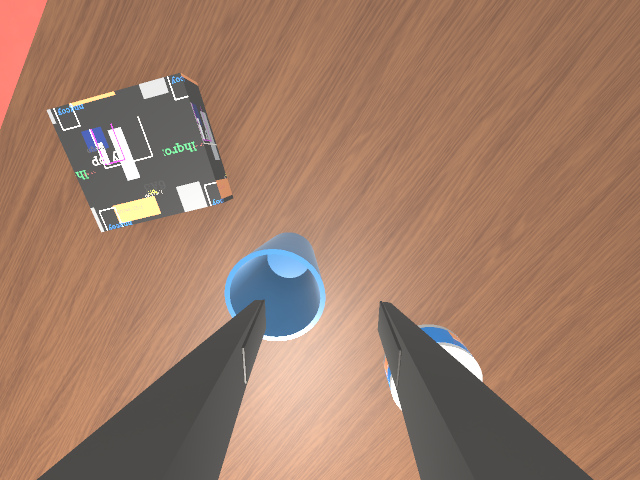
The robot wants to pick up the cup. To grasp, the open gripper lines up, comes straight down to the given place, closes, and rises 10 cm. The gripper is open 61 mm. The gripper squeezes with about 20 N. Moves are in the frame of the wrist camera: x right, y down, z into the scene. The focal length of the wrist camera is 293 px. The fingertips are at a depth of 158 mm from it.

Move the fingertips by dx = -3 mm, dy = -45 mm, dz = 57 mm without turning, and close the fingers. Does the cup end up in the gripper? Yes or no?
No
